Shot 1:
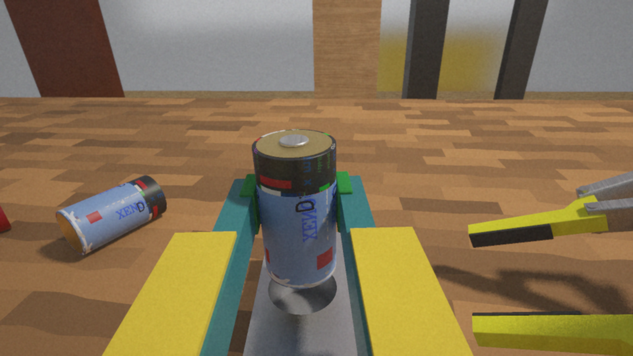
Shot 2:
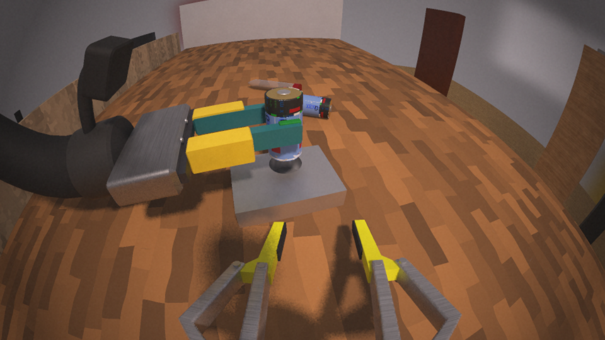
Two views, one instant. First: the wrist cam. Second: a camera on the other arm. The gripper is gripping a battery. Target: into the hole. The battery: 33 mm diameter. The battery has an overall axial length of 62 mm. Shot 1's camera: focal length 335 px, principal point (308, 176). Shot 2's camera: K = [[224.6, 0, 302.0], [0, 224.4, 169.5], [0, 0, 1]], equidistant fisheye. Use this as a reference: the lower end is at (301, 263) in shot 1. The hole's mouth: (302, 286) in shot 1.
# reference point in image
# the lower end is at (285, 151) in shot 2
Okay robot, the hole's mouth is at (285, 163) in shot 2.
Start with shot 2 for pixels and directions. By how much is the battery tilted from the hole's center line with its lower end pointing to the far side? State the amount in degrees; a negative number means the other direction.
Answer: 0
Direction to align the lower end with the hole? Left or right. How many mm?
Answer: 0 mm
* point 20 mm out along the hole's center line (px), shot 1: (300, 254)
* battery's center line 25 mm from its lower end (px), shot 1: (298, 219)
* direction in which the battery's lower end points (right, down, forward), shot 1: [0.04, 0.89, 0.45]
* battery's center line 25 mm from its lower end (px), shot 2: (284, 129)
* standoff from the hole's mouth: 15 mm
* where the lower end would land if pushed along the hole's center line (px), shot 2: (285, 162)
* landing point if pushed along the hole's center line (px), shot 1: (302, 286)
